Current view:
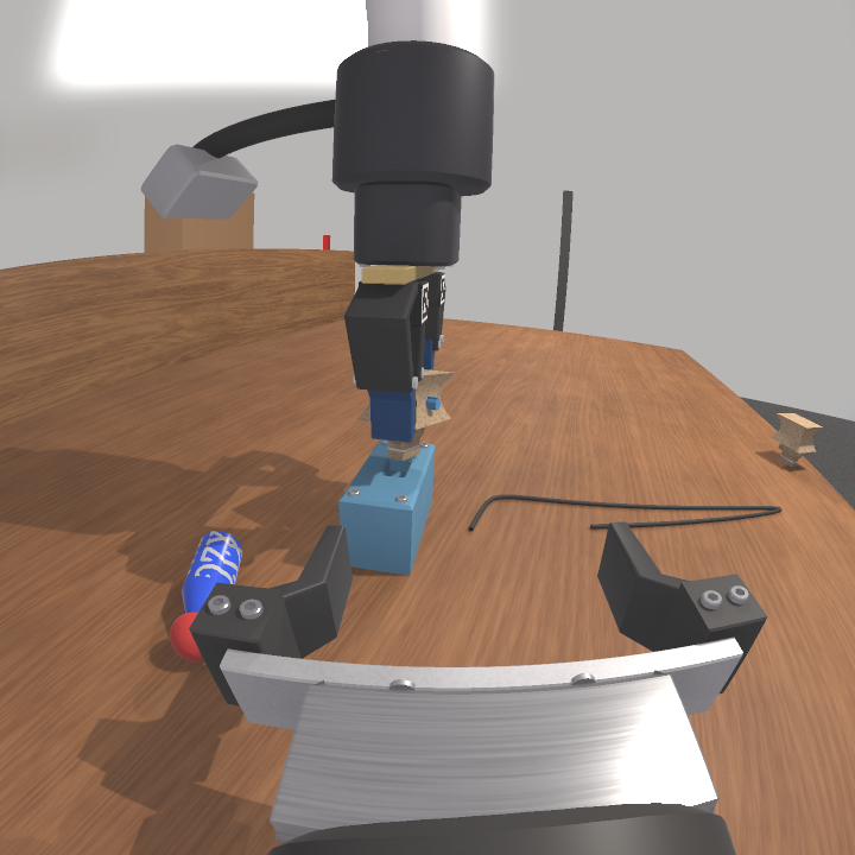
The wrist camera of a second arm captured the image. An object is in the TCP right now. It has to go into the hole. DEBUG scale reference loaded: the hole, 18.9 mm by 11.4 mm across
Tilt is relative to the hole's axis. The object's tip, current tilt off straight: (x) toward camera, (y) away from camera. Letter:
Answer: x
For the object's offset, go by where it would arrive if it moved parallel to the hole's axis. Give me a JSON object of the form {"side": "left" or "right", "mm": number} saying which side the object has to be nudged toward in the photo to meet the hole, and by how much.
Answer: {"side": "left", "mm": 3.6}
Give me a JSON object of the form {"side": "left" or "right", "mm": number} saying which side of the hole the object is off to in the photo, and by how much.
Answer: {"side": "right", "mm": 3.6}
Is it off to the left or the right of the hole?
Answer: right
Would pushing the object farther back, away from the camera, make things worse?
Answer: Yes
